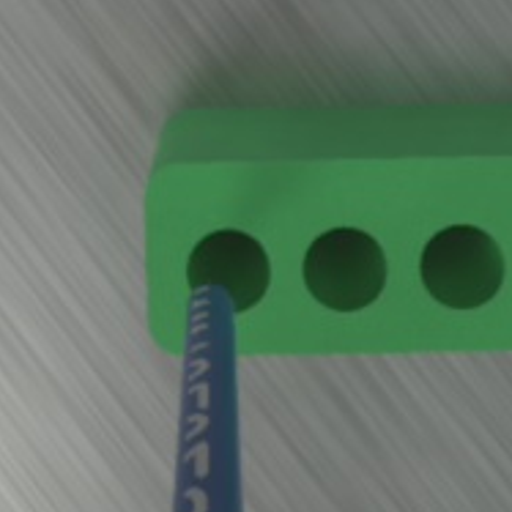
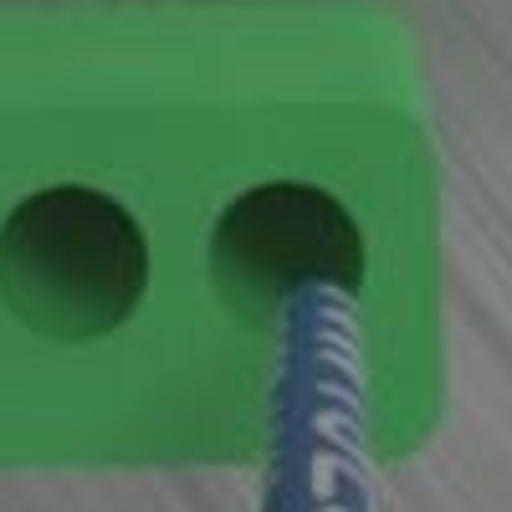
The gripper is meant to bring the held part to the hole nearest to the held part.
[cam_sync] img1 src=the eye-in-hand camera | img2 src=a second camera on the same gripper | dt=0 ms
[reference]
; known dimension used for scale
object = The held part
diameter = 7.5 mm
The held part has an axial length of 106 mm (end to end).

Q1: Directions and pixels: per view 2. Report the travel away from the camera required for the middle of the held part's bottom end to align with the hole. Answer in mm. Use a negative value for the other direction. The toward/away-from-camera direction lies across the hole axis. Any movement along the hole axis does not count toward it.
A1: 0
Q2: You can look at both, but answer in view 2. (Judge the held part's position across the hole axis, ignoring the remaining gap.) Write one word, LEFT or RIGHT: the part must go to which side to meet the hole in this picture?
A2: LEFT
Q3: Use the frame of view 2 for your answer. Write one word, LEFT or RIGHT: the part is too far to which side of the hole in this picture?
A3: RIGHT
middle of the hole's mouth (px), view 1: (228, 271)
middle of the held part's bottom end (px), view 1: (210, 281)
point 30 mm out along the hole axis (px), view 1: (231, 346)
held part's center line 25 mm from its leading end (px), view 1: (209, 345)
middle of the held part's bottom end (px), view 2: (319, 281)
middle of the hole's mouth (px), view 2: (286, 259)
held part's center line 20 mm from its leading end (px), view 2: (318, 367)
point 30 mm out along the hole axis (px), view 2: (277, 389)
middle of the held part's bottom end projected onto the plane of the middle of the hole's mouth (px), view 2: (319, 261)
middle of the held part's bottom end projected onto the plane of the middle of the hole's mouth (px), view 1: (210, 270)
